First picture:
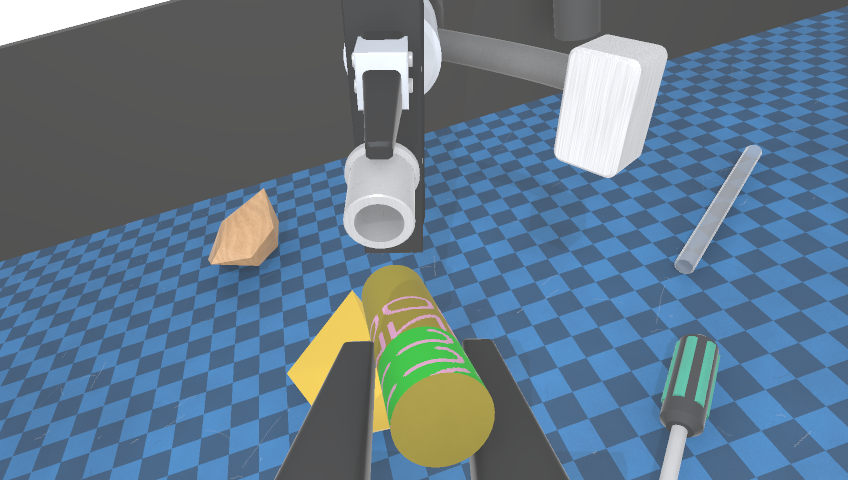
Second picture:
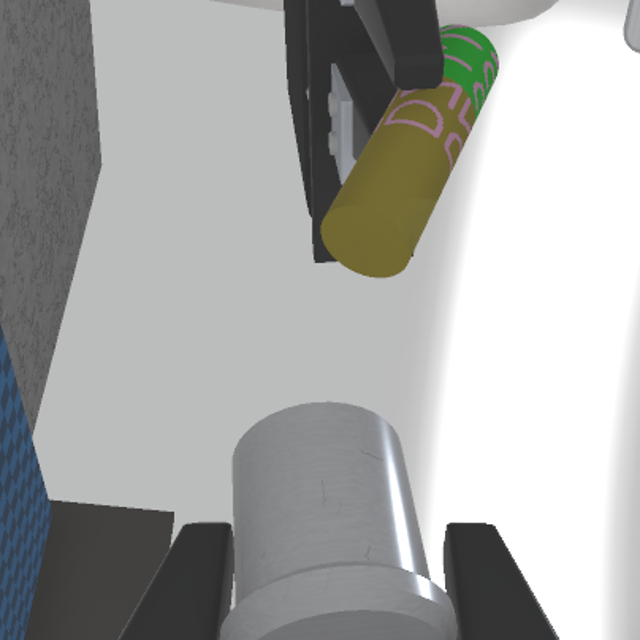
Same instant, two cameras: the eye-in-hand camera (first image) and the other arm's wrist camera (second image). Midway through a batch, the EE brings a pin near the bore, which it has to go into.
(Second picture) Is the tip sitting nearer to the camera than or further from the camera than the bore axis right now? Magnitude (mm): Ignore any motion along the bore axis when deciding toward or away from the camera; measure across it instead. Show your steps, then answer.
The second picture: tip at [364, 243], bore at [317, 458]
The first picture: tip at [393, 295], bore at [379, 223]
Let g be the gap along the axis, d the offset away from the second picture's camera, and s the offset to the right in the second picture
s ≈ 10.0 mm
In the second picture it looks 27.7 mm out along the axis: 0.77 g - 0.64 d + 0.05 s = 27.7
In the first picture it looks 3.8 mm across the axis (right is positive): -1.0 d + 0.02 s = 3.8
Solving: g = 32.3 mm, d = -3.6 mm
So: Nearer, 3.6 mm
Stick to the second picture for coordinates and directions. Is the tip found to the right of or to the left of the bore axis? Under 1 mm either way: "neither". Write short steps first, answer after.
Tip at [364, 243], bore at [317, 458]
Gap along the axis ≈ 32.5 mm
Pushed straight in, it lands at [405, 421]
Its miss has a component of 93.3 px to the right
Scale that way ≈ 9.29 px/mm
Offset = 93.3 / 9.29 = 10.0 mm
So: Right
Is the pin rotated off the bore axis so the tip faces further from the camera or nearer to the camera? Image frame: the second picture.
Further
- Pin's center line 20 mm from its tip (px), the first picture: [410, 338]
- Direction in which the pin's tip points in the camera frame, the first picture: [-0.19, -0.25, 0.95]
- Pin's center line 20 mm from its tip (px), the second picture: [413, 151]
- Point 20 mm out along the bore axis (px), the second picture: [302, 337]
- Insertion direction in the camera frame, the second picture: [0.11, 0.70, -0.71]
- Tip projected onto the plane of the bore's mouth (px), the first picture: [396, 194]
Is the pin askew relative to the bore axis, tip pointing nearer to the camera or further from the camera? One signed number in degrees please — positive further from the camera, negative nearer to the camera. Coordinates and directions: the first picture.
29
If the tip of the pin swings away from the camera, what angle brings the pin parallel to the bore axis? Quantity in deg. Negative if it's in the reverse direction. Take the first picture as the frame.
-29
